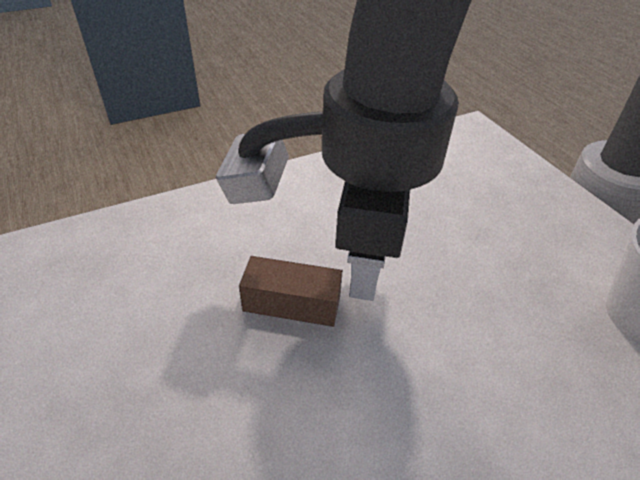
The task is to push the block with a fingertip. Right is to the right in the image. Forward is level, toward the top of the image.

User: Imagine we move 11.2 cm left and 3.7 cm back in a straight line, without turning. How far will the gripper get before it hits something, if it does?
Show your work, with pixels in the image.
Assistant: Path of the gripper's tip: (362, 290) to (215, 326)
Height above the table: 1.7 cm to 1.7 cm
After 0.9 cm, a finger hits the block at (340, 290).
Answer: About 0.9 cm
